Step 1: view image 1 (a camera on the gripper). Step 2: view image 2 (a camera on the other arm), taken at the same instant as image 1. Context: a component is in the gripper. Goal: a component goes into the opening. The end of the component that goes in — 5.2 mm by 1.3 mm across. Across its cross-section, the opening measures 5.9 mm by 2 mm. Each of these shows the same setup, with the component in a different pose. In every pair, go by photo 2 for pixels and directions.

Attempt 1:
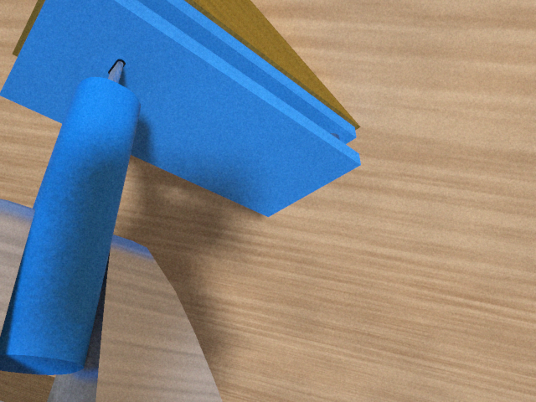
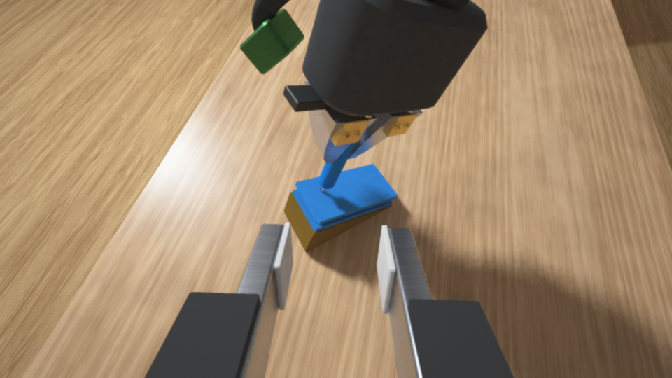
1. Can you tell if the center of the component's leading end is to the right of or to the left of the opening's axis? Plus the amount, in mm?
0 mm
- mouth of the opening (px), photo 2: (322, 190)
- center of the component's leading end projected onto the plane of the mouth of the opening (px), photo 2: (322, 190)

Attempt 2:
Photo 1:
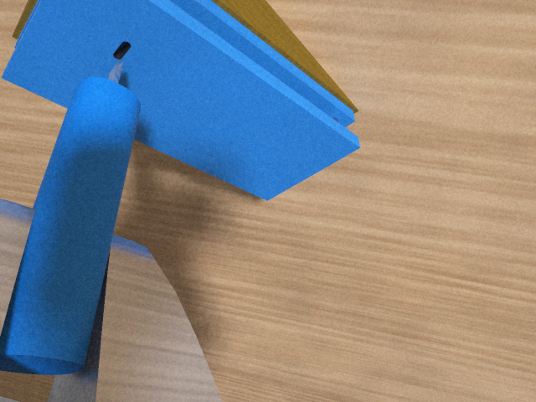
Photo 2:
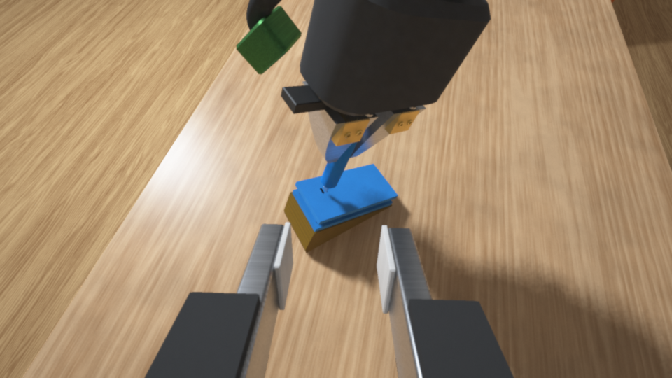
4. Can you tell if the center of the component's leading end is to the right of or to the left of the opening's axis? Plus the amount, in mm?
right, 2 mm
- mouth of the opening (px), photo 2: (322, 190)
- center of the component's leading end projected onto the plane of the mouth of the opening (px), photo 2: (323, 192)
